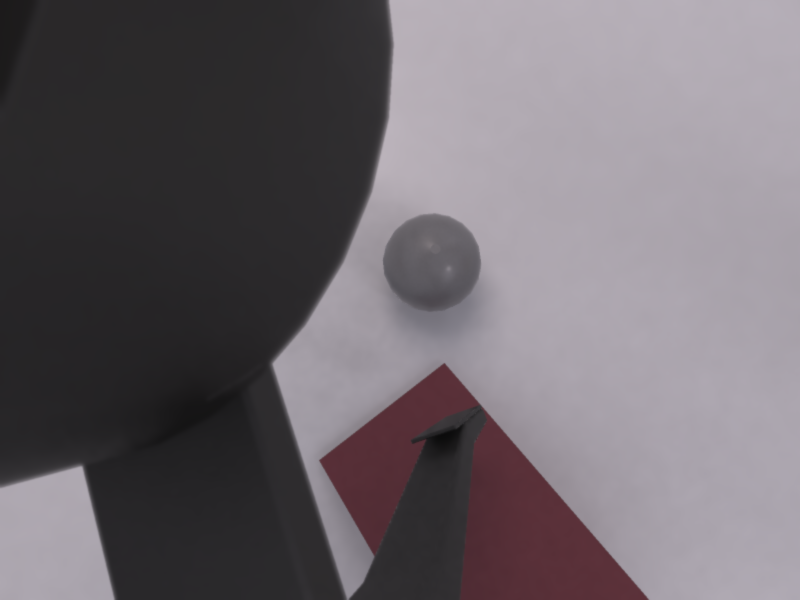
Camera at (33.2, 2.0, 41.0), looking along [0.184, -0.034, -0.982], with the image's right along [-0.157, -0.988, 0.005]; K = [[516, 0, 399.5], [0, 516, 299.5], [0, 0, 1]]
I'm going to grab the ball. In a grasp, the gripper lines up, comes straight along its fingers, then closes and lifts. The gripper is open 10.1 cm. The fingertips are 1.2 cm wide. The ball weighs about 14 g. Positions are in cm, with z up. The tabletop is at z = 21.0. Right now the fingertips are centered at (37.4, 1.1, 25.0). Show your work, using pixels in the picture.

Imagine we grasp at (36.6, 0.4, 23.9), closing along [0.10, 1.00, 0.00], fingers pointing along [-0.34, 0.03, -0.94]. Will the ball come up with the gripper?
Open fingertips: (278, 296) and (575, 278)
Their height above the table: 2.9 cm
Way in: clear.
The fingers overlap it by 0.8 cm from their tips.
They meet a corner or a slope.
That's too steep for friction to hold.
Answer: No.
